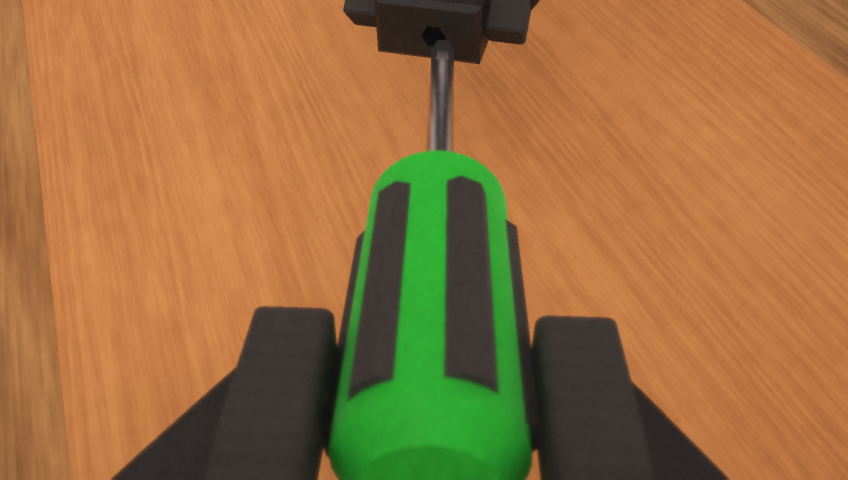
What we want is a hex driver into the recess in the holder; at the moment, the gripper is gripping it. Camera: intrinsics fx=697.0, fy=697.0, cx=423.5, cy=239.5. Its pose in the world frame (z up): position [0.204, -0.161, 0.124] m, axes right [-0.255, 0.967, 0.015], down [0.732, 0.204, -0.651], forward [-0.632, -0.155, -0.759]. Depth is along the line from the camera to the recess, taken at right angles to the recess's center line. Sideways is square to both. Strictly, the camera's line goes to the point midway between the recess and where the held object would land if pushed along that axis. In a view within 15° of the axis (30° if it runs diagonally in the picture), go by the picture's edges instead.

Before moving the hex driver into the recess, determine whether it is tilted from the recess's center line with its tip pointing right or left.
Left

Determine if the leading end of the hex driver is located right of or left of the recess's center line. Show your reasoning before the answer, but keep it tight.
Tip at (442, 48), recess at (433, 36)
Gap along the axis ≈ 4.4 mm
Pushed straight in, it lands at (447, 37)
Its miss has a component of 13.4 px right
Scale that way ≈ 4.83 px/mm
Offset = 13.4 / 4.83 = 2.8 mm
=> Right

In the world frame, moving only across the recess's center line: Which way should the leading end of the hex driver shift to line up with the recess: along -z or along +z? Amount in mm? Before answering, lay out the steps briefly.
Move right ≈ -2.8 mm, along [0.02, 0.94, -0.34]
Move farther from the camera ≈ 1.4 mm, along [0.04, -0.34, -0.94]
z: -2.8 × -0.34 + 1.4 × -0.94 = -0.4 mm
=> 0.4 mm -z

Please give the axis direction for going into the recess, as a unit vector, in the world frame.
[-1.00, 0.00, -0.05]

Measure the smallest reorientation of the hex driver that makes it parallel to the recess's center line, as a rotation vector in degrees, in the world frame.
[1, 9, -12]

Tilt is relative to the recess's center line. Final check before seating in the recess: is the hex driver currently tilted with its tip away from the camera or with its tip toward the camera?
It is tilted with its tip 13° away from the camera.

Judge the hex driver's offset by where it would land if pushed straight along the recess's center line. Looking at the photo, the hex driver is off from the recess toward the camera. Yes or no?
Yes

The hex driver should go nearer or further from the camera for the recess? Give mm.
Further, 1.4 mm.

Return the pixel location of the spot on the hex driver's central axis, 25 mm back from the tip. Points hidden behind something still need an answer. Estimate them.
(441, 105)

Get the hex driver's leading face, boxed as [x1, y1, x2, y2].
[432, 39, 453, 57]

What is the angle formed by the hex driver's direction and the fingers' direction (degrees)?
0

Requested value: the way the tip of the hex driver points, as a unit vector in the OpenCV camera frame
[0.03, -0.61, 0.79]

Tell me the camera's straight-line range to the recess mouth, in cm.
15.1 cm
